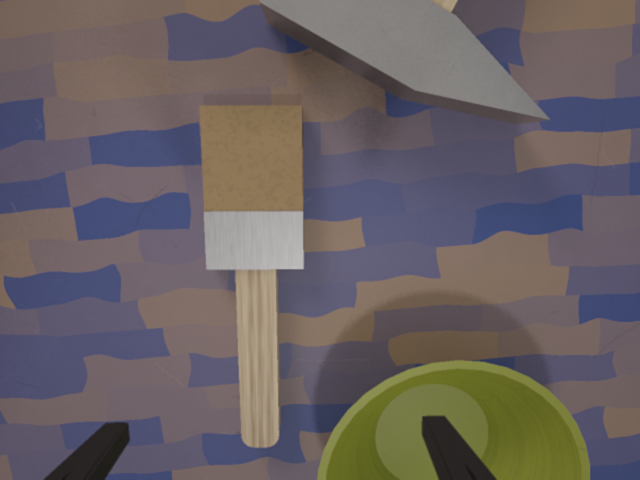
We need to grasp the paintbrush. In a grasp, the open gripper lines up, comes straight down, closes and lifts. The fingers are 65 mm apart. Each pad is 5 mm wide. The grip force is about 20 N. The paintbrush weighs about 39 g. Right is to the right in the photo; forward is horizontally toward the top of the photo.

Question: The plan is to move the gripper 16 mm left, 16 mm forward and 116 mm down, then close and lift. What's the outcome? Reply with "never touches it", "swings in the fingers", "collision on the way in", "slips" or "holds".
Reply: holds

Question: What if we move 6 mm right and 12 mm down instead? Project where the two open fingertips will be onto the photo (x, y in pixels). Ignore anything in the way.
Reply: (170, 403) and (433, 397)

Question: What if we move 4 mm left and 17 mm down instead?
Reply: (140, 393) and (392, 388)
